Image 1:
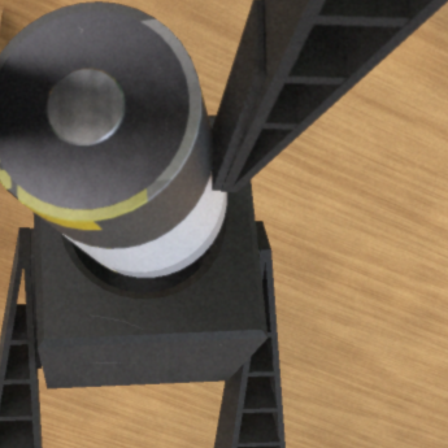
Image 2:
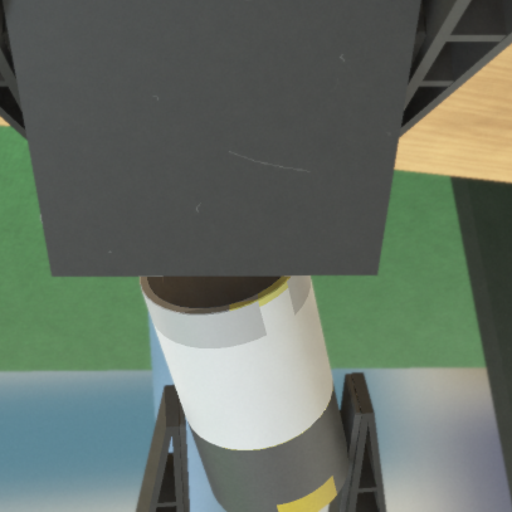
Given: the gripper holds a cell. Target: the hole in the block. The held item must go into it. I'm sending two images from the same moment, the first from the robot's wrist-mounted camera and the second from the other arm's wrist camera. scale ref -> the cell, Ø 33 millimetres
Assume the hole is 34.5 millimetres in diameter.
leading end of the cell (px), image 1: (147, 199)
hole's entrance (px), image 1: (142, 218)
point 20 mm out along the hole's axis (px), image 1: (148, 186)
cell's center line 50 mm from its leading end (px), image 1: (101, 130)
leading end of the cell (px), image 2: (219, 258)
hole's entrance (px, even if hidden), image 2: (217, 171)
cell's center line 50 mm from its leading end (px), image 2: (269, 433)
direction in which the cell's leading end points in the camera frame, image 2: [-0.23, -0.82, -0.52]
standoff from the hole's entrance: 19.2 mm
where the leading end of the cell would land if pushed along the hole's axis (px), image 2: (219, 180)
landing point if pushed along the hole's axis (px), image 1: (141, 229)
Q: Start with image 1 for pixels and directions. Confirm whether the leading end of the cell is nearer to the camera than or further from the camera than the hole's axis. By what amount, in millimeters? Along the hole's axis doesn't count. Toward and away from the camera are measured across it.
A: nearer, 2.8 mm
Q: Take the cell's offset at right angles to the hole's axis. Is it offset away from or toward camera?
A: Toward
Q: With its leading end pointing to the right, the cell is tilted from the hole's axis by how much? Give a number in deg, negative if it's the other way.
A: 10.5
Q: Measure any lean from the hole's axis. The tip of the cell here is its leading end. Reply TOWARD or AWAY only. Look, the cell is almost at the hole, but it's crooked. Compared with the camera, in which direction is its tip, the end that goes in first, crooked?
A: AWAY
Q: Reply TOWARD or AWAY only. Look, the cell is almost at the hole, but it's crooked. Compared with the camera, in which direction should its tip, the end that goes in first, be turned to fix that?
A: TOWARD
